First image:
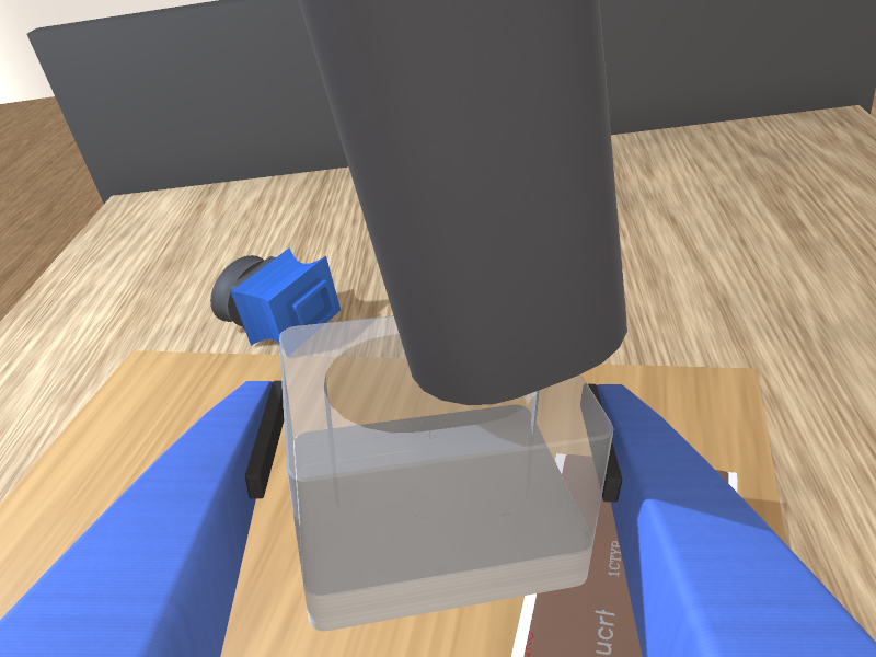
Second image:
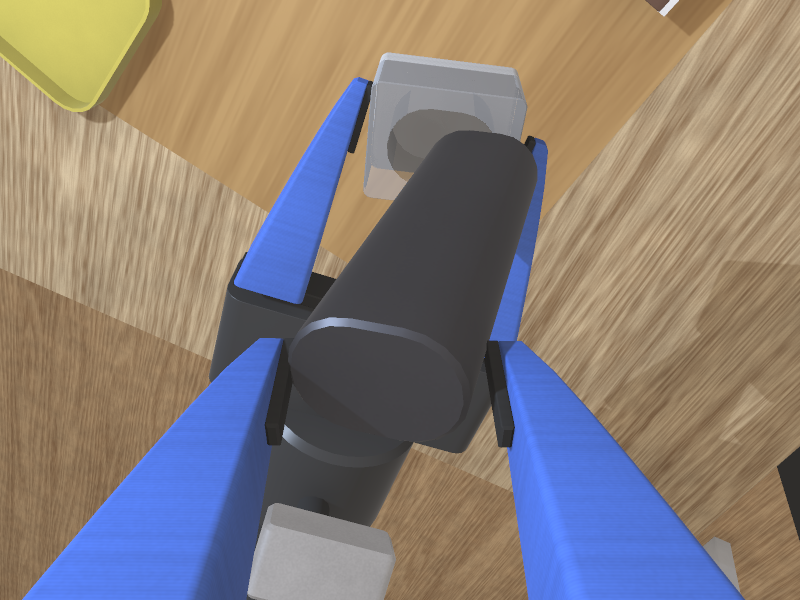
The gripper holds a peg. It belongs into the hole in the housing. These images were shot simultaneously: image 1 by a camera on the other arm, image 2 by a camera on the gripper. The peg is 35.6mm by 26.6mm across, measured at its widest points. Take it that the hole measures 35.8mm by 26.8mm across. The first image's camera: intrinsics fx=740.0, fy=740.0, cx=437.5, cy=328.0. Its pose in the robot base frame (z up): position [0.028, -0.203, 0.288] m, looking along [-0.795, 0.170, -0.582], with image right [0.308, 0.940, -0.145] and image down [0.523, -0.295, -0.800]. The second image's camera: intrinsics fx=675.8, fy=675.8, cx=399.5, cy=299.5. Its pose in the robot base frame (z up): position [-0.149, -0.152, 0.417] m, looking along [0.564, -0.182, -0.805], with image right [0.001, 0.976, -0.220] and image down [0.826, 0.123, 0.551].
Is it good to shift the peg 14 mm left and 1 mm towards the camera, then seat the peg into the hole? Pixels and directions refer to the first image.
No. Tilt the peg's tail end 12° right and 2° away from the camera, pivoting on its tip. Roll it 5° clockwise, as seen from its tail end. Then make that move, and push it straight in.
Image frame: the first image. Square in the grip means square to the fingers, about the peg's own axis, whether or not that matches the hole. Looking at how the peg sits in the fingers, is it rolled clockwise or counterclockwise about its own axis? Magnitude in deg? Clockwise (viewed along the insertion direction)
0°
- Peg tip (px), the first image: (517, 344)
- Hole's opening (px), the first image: (432, 375)
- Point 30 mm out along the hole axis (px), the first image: (433, 207)
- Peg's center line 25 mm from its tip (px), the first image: (491, 205)
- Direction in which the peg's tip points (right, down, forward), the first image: [0.21, 0.80, 0.56]
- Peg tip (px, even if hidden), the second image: (481, 171)
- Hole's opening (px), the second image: (441, 151)
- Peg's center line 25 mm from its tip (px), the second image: (466, 201)
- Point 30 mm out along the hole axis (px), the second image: (440, 190)
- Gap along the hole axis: 6 mm
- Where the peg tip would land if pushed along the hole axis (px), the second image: (481, 163)
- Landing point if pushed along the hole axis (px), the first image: (515, 375)
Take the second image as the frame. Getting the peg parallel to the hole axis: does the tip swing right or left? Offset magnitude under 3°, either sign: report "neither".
Left
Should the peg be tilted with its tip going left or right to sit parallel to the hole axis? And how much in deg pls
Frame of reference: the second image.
12° left
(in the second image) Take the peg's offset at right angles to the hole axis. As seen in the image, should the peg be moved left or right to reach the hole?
Left
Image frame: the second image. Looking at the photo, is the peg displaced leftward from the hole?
No
